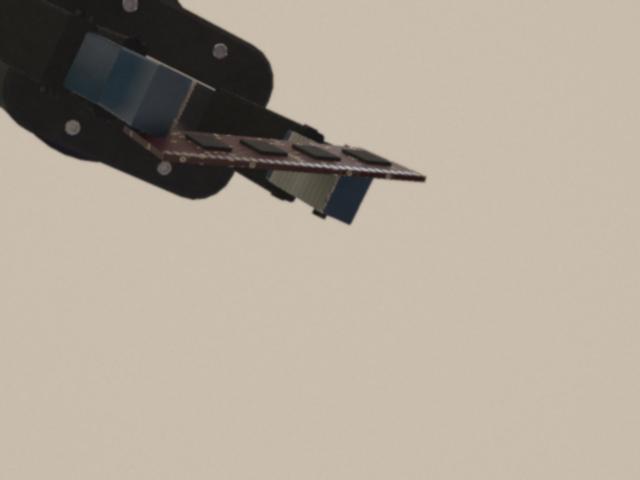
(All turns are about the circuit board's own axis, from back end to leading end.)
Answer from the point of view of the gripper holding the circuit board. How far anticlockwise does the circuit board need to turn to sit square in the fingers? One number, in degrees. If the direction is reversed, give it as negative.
18.8

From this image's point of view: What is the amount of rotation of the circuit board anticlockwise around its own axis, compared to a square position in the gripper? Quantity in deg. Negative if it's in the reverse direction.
18.8
